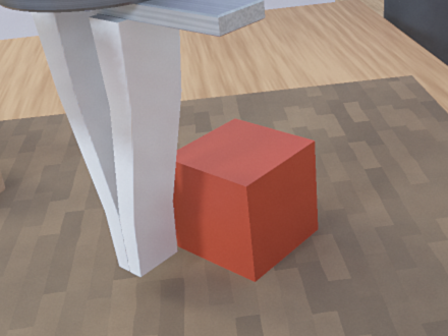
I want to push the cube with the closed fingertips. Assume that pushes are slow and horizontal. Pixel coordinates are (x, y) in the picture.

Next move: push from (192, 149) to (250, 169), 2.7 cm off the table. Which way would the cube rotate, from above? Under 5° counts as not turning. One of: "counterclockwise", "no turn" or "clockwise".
clockwise
